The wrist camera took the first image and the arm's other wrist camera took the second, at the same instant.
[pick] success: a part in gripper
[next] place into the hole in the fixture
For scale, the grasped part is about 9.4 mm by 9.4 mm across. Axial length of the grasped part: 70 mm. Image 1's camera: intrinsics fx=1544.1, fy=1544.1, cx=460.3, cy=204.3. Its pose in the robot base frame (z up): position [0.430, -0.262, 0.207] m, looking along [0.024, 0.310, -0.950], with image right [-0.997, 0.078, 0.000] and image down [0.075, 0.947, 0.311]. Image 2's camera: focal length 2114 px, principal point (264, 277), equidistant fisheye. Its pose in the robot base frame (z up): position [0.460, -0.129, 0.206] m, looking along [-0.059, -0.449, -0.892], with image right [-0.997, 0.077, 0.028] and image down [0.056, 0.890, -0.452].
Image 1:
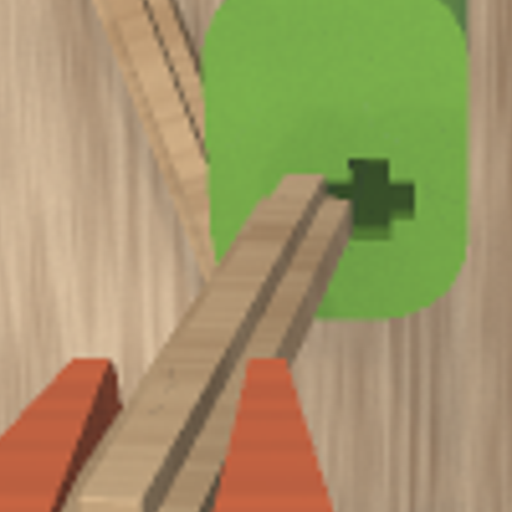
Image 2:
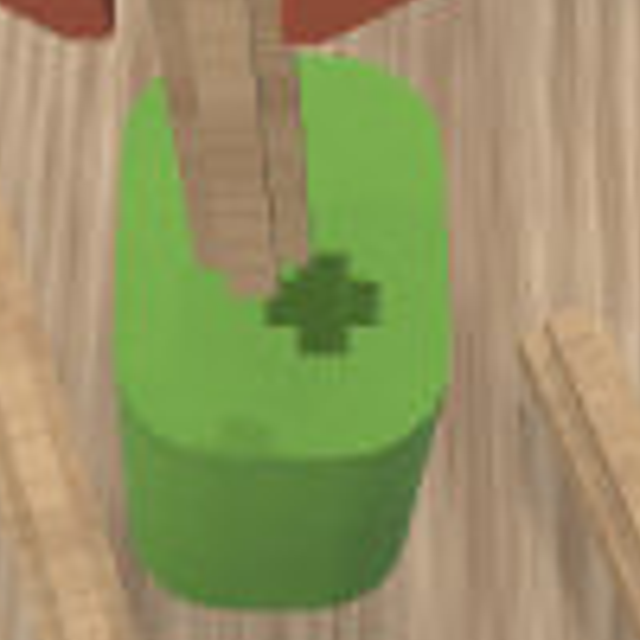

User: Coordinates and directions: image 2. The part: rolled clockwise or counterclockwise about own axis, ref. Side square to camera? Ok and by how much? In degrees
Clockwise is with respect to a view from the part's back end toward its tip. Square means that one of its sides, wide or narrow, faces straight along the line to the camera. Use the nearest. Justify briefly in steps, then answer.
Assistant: Across its tip, its midline runs from (197, 248) to (310, 245)
Square to the camera, that would run from (197, 254) to (309, 239)
So it's rolled about 7° clockwise
So: clockwise, 7°
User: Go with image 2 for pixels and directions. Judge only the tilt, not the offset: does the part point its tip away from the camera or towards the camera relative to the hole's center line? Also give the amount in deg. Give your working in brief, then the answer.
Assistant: Tip at (253, 246)
30 mm back along its center line: (228, 51)
If it were straight, that would be at (263, 50)
The difference has a component of 2.9 px towards the camera
At about 11.82 px/mm, that's 2.9 / 11.82 = 0.2 mm
Its back end leans asin(0.2 / 30) = 0° that way
So: 0°
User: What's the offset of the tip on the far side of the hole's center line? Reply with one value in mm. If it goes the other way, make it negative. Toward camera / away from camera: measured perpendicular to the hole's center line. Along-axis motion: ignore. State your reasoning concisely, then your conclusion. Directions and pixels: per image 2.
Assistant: Image 2: tip at (253, 246), hole at (323, 302)
Image 1: tip at (307, 215), hole at (370, 199)
Let g be the gap along the axis, d the offset away from image 2's camera, and s the offset to the right in image 2
s ≈ -6.3 mm
In image 2 it looks 3.9 mm out along the axis: 0.44 g + 0.9 d + 0.03 s = 3.9
In image 1 it looks 2.8 mm out along the axis: 0.31 g - 0.94 d - 0.1 s = 2.8
Solving: g = 8.4 mm, d = 0.5 mm
So: +0.5
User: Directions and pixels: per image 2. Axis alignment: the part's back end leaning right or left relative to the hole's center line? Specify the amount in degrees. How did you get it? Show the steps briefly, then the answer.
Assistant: Tip at (253, 246)
30 mm back along its center line: (228, 51)
If it were straight, that would be at (263, 50)
The difference has a component of 34.3 px left
At about 14.1 px/mm, that's 34.3 / 14.1 = 2.4 mm
Its back end leans asin(2.4 / 30) = 5° that way, so its tip points right
So: left, 5°
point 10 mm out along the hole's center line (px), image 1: (364, 229)
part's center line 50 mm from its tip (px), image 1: (191, 424)
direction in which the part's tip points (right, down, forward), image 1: [0.08, -0.31, 0.95]
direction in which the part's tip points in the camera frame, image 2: [0.05, 0.45, 0.89]
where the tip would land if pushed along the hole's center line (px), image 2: (251, 291)
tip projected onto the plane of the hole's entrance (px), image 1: (314, 191)
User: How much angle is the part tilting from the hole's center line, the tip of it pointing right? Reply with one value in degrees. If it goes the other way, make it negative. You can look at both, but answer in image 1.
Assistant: +5
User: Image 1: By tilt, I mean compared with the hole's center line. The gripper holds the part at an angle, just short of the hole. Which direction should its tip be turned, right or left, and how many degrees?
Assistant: Left, 5 degrees
